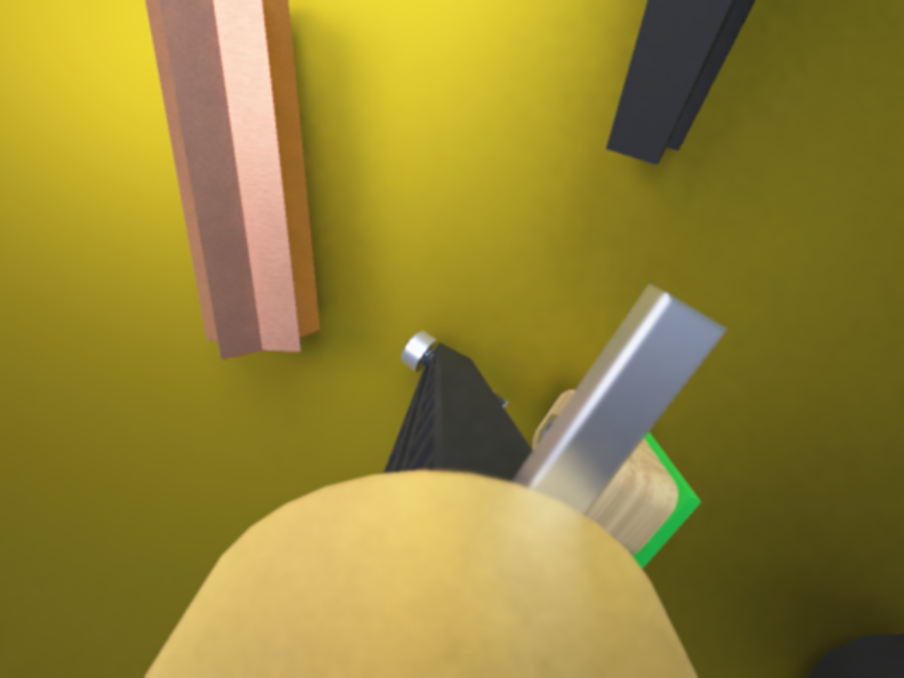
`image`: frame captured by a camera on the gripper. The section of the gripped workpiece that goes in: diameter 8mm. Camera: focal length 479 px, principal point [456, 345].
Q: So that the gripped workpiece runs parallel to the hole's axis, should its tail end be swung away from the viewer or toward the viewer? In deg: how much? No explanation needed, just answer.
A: 22° toward
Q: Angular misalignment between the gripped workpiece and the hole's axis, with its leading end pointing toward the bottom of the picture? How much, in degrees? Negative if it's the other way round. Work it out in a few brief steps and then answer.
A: Leading end at [503, 409]
30 mm back along its center line: [440, 365]
If it were straight, that would be at [434, 374]
The difference has a component of 11.2 px toward the top of the picture
At about 2.61 px/mm, that's 11.2 / 2.61 = 4.3 mm
Its tail end leans asin(4.3 / 30) = 8° that way, so its leading end points toward the bottom of the picture
Answer: 8
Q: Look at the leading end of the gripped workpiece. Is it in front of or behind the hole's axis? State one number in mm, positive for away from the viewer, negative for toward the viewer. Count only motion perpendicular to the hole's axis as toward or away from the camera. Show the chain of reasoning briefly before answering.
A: Leading end at [503, 409], hole at [548, 432]
Gap along the axis ≈ 19.8 mm
Pushed straight in, it lands at [546, 431]
Its miss has a component of 2.1 px away from the viewer
Scale that way ≈ 1.07 px/mm
Offset = 2.1 / 1.07 = 2.0 mm
Answer: 2.0
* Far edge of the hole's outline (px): [544, 430]
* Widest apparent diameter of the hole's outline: 24 px
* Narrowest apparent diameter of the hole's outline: 10 px
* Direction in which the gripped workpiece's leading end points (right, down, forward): [0.81, 0.55, -0.23]
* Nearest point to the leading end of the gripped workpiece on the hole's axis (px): [504, 410]
